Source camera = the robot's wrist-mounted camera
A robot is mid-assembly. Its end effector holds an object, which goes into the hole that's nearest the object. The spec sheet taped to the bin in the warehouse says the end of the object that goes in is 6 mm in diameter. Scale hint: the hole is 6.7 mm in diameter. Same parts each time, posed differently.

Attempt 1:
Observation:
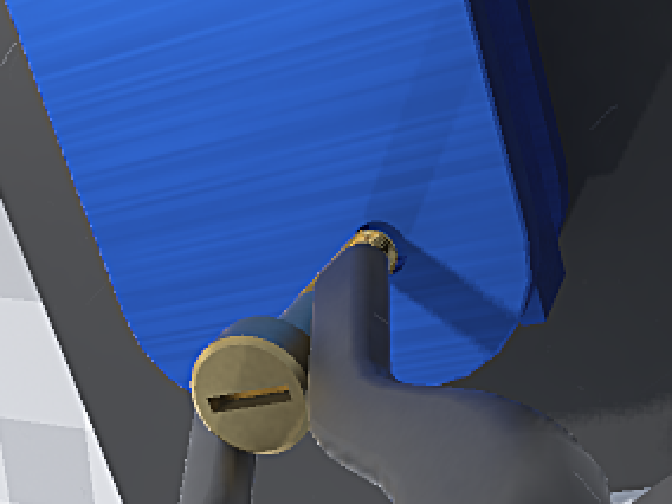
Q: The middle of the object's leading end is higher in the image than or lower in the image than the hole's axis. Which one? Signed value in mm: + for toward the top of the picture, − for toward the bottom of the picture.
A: 0

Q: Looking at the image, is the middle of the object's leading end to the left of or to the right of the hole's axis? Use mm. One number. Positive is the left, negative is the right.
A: 0
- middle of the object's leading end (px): x=373, y=253
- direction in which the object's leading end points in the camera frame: [0.28, -0.41, 0.87]

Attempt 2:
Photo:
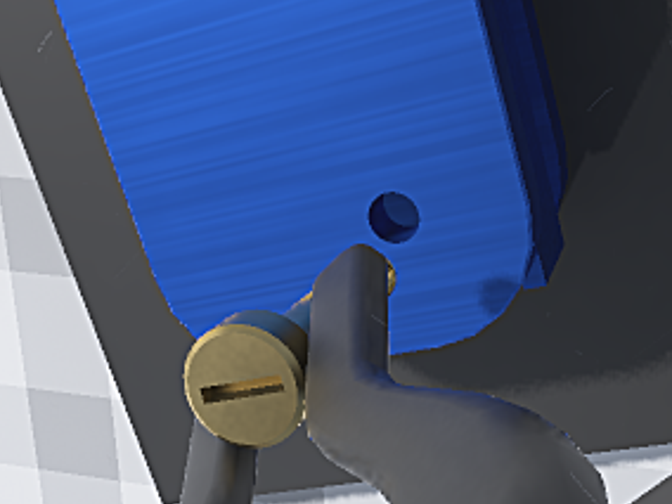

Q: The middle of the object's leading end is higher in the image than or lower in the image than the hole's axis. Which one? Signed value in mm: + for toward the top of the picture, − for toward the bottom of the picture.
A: -2

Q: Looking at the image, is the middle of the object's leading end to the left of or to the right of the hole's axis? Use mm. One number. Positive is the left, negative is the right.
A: -2
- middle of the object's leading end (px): x=372, y=276
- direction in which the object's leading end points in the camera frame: [0.29, -0.32, 0.90]

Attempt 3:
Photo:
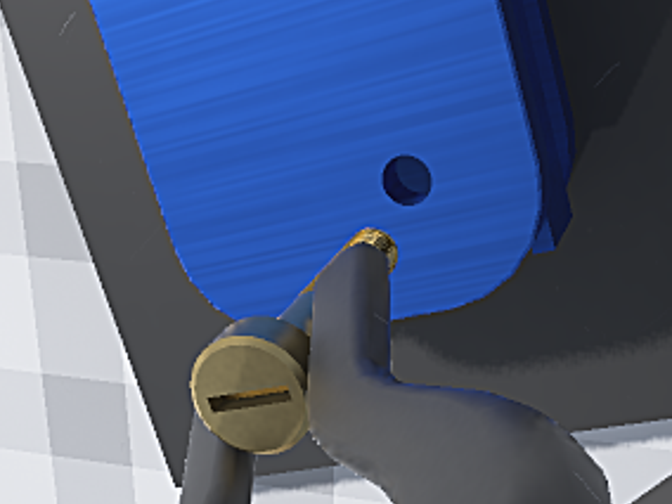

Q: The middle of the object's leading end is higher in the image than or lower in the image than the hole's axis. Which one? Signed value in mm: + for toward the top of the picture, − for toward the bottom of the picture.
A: -3

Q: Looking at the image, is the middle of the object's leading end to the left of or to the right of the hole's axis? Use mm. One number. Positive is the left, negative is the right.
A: -2
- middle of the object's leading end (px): x=374, y=252
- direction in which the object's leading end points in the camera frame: [0.28, -0.41, 0.87]
